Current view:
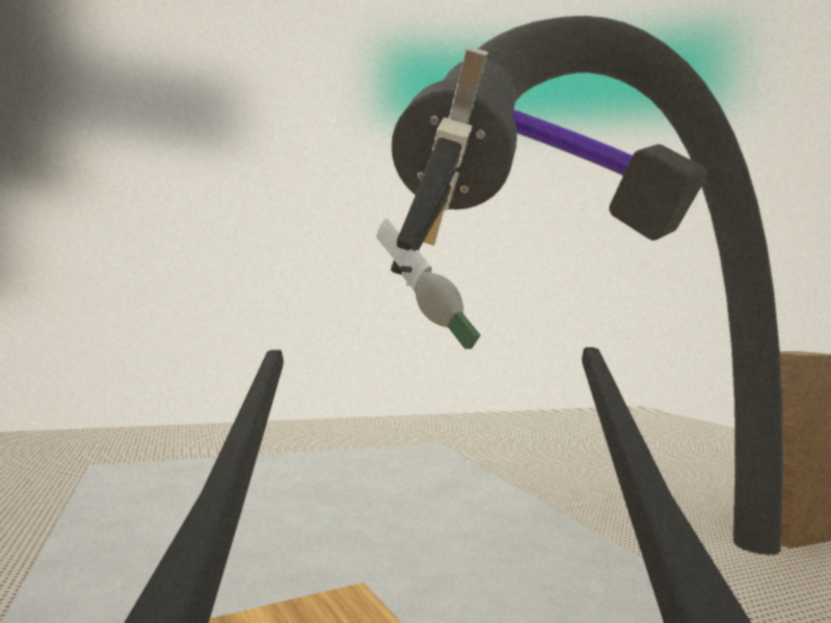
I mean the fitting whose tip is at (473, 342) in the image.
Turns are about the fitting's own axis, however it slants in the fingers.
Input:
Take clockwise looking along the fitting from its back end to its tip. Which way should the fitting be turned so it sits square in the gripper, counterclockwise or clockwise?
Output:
clockwise
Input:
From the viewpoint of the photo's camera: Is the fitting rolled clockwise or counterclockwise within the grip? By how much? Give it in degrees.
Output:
16° clockwise
